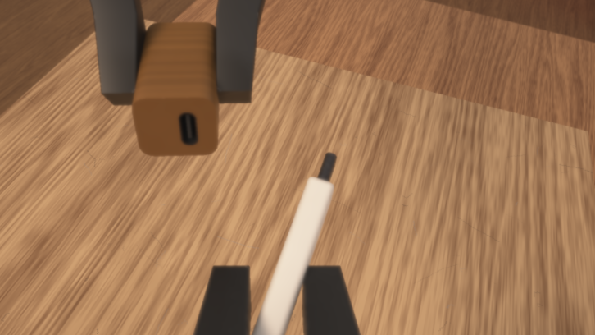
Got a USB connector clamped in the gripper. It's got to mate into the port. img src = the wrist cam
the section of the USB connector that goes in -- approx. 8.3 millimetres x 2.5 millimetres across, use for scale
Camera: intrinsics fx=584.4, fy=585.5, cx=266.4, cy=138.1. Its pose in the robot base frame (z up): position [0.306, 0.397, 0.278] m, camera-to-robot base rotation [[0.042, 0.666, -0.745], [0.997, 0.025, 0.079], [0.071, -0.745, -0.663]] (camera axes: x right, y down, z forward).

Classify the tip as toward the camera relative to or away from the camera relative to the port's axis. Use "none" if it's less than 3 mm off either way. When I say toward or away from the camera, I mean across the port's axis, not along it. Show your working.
Tip at (330, 159), port at (188, 129)
Gap along the axis ≈ 1.8 mm
Pushed straight in, it lands at (329, 153)
Its miss has a component of 30.5 px away from the camera
Scale that way ≈ 3.3 px/mm
Offset = 30.5 / 3.3 = 9.2 mm
=> Away
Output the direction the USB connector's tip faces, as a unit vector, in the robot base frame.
[-0.82, 0.35, 0.45]
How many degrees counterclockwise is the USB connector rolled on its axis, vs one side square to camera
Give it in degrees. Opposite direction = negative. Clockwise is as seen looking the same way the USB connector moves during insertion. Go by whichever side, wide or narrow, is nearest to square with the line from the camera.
3
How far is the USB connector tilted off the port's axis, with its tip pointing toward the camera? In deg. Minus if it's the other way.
24
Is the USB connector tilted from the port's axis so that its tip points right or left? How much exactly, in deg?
Right, 23 deg
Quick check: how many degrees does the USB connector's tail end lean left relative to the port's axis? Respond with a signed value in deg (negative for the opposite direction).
23
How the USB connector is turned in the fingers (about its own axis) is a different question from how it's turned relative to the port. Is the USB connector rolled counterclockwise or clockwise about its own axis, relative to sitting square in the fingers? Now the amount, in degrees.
Counterclockwise, 1 deg
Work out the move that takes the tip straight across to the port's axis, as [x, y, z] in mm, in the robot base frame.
[0.2, -31.1, 6.2]
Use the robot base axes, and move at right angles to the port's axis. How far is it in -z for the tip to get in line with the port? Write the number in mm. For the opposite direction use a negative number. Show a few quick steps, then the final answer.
Move right ≈ -30.3 mm, along [0.00, 1.00, 0.10]
Move away from the camera ≈ -9.2 mm, along [-0.04, 0.10, -0.99]
z: -30.3 × 0.1 + -9.2 × -0.99 = 6.1 mm
=> -6.1
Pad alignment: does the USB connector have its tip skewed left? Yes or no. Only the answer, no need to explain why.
No
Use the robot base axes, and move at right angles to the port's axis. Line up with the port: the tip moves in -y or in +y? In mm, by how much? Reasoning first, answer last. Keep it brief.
Move right ≈ -30.3 mm, along [0.00, 1.00, 0.10]
Move away from the camera ≈ -9.2 mm, along [-0.04, 0.10, -0.99]
y: -30.3 × 1.0 + -9.2 × 0.1 = -31.2 mm
=> -y, 31.2 mm
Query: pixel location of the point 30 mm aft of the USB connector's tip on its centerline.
(284, 290)
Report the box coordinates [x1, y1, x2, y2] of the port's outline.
[179, 113, 196, 144]
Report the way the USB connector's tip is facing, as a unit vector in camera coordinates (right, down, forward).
[0.35, -0.87, 0.34]
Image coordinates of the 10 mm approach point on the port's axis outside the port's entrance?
(185, 163)
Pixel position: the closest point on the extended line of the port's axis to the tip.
(188, 135)
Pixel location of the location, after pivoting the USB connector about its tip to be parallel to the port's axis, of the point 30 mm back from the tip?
(350, 277)
